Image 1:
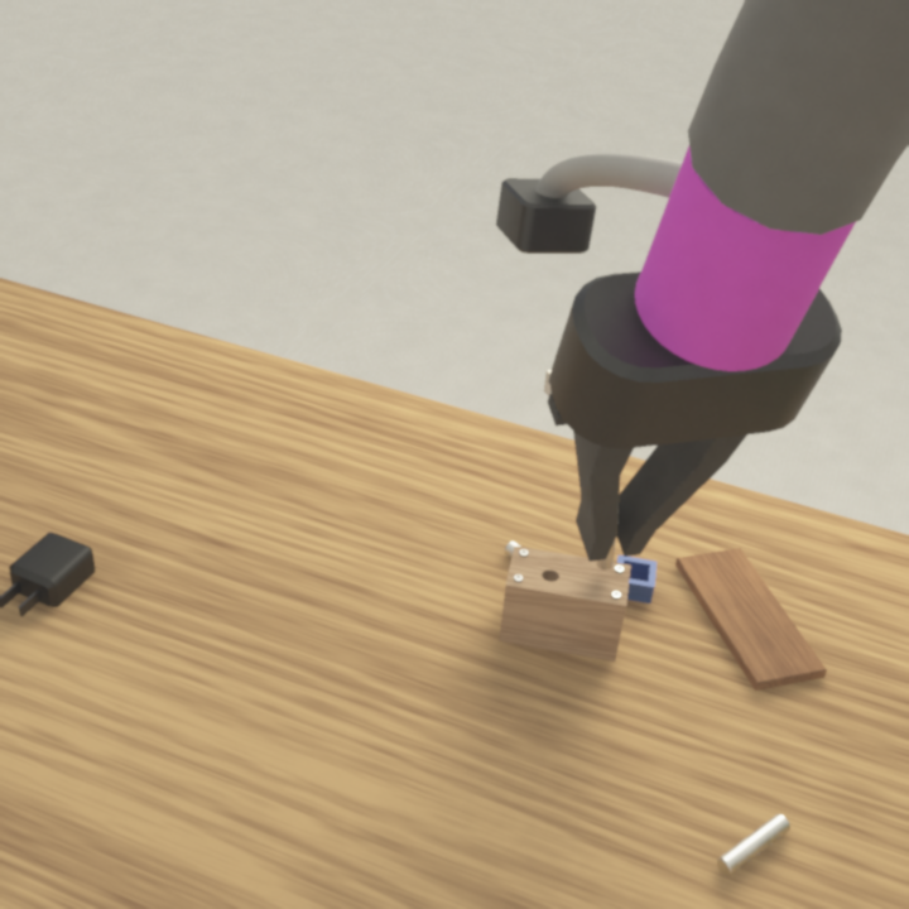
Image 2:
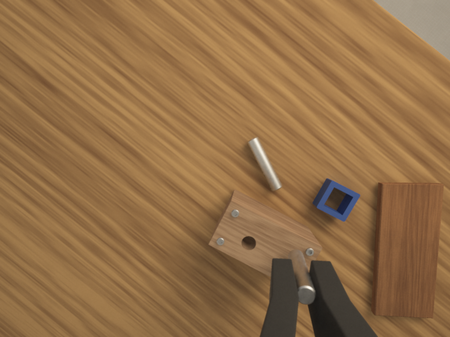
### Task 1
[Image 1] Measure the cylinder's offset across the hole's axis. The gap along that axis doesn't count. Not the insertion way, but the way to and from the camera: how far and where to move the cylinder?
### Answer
8.2 mm closer to the camera
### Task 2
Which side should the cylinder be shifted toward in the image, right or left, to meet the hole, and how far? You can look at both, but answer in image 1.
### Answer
Left, 25.5 mm
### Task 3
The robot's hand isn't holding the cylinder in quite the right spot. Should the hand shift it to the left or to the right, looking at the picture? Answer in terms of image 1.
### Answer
It should shift it to the left.
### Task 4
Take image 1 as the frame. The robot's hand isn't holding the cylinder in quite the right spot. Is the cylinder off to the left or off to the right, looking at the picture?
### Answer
It's off to the right.
